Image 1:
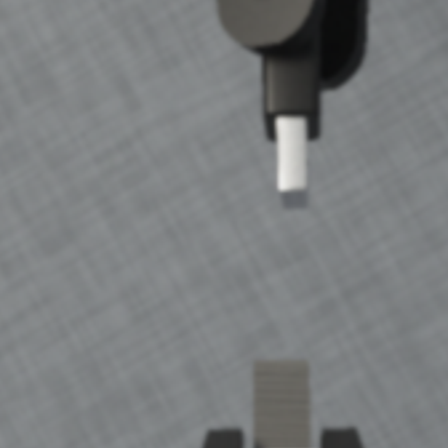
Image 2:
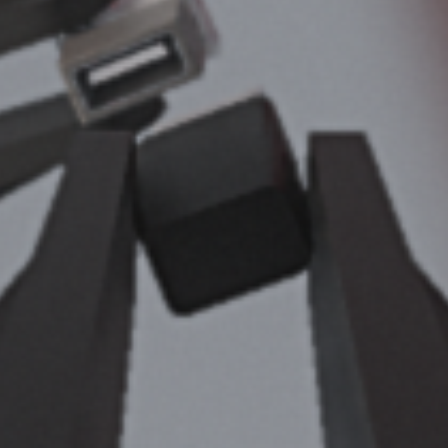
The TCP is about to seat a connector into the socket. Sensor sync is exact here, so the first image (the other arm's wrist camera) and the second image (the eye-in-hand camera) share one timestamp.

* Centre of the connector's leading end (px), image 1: [294, 200]
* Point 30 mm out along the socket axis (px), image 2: [115, 146]
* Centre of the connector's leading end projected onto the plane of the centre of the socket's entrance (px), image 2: [215, 58]

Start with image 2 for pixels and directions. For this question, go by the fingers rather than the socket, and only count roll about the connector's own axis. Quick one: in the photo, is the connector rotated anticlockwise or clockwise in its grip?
It's rotated anticlockwise in its grip.

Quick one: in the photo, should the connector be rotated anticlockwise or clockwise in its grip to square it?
It should be rotated clockwise in its grip.
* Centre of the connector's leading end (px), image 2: [214, 124]
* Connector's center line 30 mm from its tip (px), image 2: [222, 216]
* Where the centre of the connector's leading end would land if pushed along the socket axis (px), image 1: [296, 369]
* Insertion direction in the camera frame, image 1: [0.01, 0.99, -0.15]
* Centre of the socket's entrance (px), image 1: [281, 364]
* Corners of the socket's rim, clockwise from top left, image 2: [71, 72], [170, 32], [187, 71], [89, 111]

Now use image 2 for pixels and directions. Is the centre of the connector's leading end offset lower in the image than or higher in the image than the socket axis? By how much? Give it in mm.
Higher, 1.7 mm
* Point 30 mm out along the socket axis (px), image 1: [278, 169]
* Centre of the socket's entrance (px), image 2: [129, 72]
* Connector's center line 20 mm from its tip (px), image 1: [291, 82]
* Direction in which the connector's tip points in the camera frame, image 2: [0.00, -0.15, 0.99]

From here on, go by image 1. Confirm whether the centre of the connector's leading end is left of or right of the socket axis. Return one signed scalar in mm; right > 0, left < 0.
2.4

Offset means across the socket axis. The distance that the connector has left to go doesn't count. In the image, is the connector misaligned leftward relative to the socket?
No
